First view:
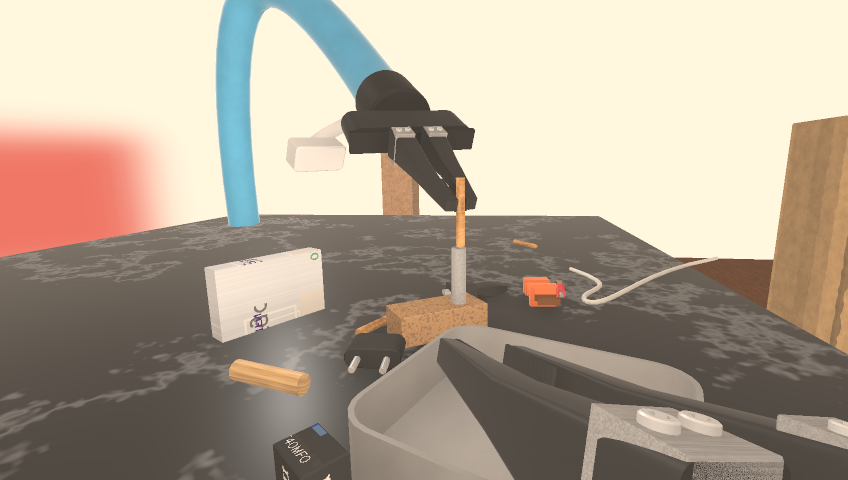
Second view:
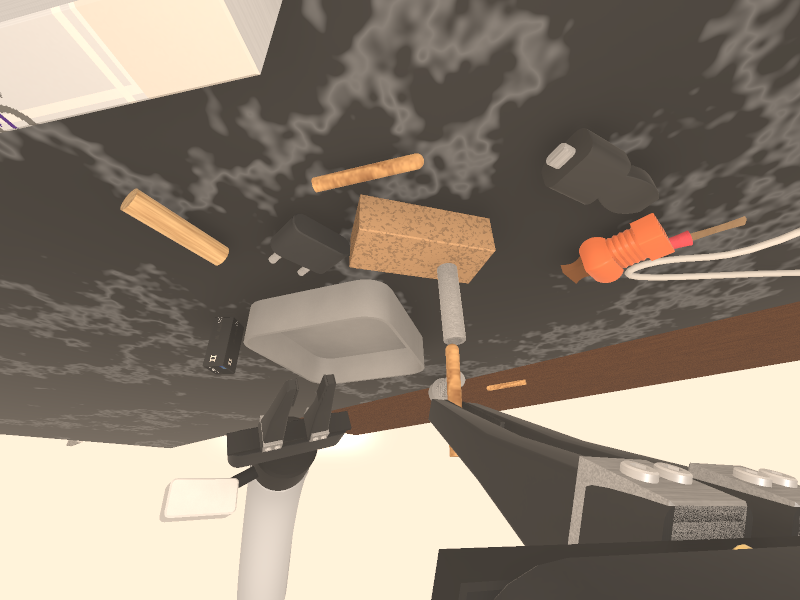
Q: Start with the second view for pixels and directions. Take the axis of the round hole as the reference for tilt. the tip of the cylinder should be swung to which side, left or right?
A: left
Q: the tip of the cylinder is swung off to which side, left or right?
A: right
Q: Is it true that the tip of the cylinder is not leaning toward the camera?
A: No
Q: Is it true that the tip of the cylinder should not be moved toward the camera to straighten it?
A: Yes
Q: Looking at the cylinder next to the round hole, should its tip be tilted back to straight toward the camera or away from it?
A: Its tip should be tilted back away from the camera.
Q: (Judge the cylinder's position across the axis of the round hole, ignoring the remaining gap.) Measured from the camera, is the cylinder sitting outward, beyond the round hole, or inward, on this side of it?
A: Outward
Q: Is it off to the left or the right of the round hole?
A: left
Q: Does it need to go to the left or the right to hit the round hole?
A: right
